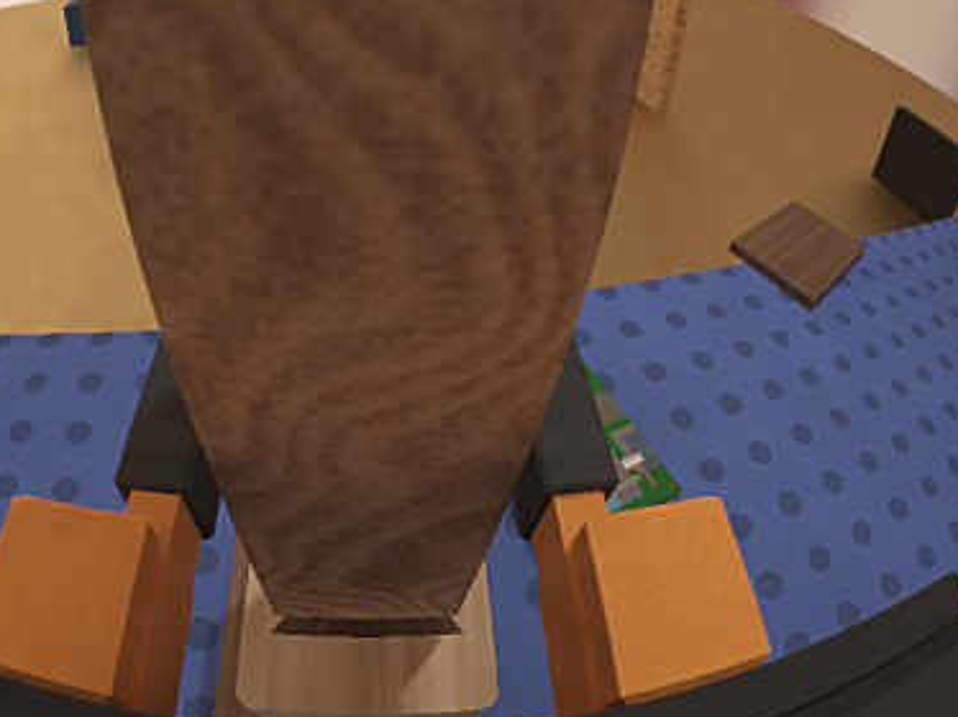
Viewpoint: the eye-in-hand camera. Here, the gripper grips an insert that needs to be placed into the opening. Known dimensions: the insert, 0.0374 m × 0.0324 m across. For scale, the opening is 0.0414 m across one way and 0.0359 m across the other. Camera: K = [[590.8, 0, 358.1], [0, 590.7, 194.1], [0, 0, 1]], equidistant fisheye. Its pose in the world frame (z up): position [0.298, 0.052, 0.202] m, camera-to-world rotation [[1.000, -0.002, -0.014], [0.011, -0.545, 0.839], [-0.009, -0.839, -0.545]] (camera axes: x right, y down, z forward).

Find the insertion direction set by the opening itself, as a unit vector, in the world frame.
[0.00, 0.00, -1.00]

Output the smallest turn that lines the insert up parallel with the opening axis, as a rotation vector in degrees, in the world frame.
[0, 0, 0]

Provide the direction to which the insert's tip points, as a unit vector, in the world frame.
[0.00, 0.01, -1.00]

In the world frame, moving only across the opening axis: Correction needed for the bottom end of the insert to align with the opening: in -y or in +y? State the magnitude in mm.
1.0 mm -y

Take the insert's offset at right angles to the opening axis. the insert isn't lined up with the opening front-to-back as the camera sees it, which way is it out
back, away from the camera

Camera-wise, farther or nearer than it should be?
Farther

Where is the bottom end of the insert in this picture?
(366,572)

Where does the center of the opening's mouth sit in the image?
(367,588)

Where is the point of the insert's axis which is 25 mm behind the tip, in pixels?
(366,527)

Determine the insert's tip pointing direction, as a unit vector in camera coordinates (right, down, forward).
[0.01, 0.84, 0.55]

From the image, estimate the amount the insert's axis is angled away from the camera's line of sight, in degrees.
20.0

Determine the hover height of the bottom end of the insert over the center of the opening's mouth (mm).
8.1

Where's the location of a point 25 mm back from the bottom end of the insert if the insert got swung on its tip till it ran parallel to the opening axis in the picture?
(366,526)

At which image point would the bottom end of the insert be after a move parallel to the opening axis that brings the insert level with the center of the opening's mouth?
(366,584)
